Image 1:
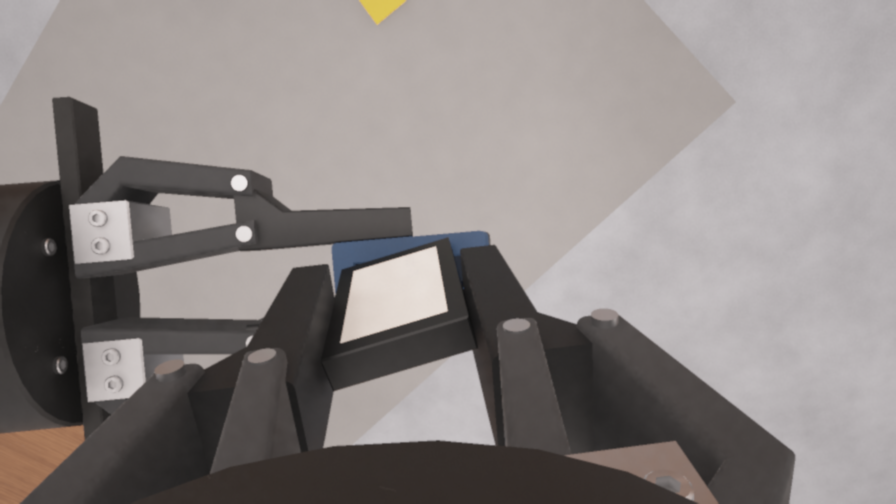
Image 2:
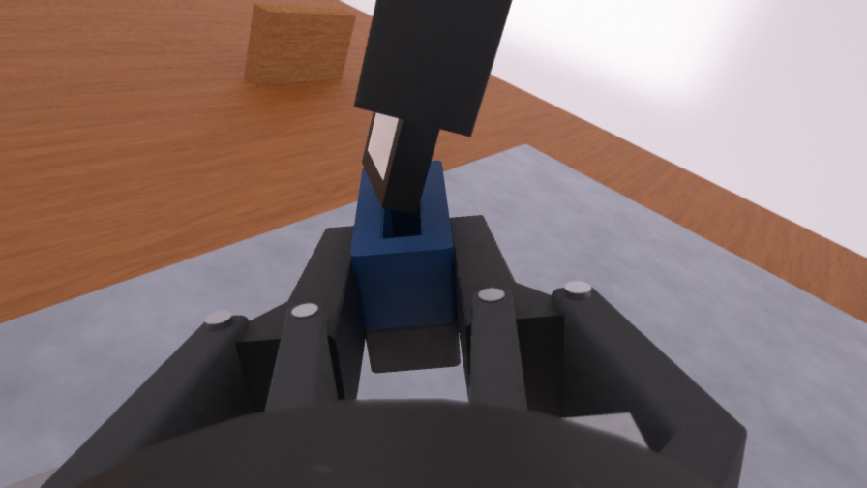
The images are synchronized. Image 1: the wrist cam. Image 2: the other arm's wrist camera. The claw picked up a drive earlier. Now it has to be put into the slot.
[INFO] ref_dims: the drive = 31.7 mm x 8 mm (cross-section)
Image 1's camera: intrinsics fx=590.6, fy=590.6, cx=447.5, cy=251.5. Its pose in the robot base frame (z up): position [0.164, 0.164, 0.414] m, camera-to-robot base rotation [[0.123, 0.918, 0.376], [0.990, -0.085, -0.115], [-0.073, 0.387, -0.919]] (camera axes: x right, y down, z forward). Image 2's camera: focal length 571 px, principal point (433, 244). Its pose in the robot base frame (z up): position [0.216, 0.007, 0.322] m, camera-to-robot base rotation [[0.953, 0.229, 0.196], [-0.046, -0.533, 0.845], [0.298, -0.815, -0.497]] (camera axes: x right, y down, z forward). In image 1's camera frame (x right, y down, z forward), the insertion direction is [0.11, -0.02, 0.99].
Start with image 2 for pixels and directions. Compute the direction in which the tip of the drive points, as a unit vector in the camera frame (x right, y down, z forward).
[-0.26, 0.89, 0.36]

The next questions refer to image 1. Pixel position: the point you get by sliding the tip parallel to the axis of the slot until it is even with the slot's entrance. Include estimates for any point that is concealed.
(402, 264)

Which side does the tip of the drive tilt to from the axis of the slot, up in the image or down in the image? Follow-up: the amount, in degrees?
Up, 18.6°

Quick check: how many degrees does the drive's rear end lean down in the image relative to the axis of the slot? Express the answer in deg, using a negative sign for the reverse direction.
18.6

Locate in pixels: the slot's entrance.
(409, 274)

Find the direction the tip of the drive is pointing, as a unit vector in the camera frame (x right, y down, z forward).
[-0.08, -0.34, 0.94]

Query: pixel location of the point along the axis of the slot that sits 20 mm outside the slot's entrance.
(396, 279)

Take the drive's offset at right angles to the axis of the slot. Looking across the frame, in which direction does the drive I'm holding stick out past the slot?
To the left.

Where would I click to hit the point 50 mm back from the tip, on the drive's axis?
(399, 353)

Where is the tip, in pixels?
(399, 265)

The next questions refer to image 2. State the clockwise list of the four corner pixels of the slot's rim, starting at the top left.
(385, 174), (418, 172), (421, 234), (382, 237)

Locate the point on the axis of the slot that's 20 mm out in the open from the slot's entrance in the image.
(393, 124)

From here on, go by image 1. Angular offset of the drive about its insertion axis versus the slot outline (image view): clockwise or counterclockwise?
counterclockwise

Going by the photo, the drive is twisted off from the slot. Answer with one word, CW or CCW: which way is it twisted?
CCW

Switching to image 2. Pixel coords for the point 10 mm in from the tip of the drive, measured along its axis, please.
(396, 147)

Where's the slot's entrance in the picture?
(401, 201)

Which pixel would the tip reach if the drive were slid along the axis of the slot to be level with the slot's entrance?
(388, 206)

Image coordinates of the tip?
(386, 187)

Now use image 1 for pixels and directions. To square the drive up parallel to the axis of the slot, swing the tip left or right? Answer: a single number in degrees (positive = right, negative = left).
10.7

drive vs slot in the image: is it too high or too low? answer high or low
high

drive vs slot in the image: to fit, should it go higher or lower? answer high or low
low

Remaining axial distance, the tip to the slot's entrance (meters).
0.005 m

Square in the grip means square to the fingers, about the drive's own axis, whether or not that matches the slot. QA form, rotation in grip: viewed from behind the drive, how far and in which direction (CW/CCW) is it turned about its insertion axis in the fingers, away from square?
11.0° CCW

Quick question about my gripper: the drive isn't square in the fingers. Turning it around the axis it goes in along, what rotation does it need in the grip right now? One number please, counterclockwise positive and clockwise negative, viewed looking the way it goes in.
-11.0°

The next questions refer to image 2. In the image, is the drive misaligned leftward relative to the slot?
Yes
